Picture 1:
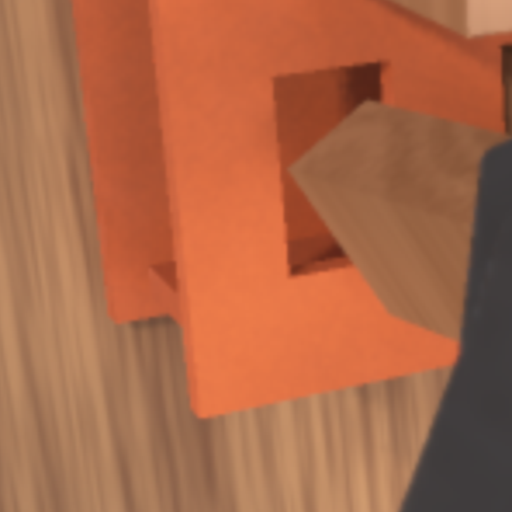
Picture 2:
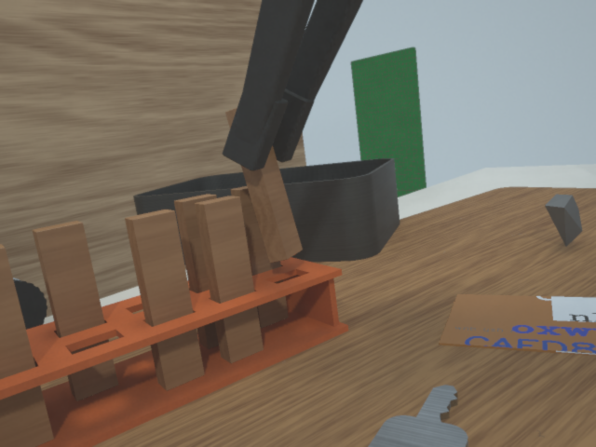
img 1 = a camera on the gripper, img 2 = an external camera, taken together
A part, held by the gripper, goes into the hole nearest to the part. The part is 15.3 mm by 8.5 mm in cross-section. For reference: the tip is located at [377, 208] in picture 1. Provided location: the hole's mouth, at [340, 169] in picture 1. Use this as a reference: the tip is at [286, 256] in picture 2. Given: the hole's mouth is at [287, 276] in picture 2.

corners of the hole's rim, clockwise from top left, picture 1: [272, 76], [391, 59], [404, 256], [289, 277]
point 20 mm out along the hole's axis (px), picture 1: [435, 235]
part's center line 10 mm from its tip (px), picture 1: [444, 230]
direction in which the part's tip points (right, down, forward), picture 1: [-0.64, -0.19, 0.75]
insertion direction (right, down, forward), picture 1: [-0.51, -0.29, 0.81]
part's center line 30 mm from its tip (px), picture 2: [266, 188]
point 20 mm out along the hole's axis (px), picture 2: [280, 230]
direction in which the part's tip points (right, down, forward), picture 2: [0.28, 0.95, 0.11]
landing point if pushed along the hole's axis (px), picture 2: [289, 275]
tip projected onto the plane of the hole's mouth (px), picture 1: [338, 181]
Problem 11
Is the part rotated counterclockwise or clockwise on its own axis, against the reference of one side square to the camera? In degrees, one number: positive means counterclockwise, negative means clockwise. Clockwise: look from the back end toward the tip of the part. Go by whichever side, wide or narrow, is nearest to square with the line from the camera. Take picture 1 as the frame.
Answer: -34
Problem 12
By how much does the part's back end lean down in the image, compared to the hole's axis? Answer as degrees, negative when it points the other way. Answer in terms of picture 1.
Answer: -4
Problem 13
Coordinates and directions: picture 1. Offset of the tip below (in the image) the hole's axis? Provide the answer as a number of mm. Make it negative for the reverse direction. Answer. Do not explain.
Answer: 1.0
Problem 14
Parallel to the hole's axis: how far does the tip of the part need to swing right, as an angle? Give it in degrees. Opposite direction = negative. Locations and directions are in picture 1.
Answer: 9
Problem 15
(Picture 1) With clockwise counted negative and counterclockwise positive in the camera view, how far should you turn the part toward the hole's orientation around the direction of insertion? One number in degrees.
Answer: -29°
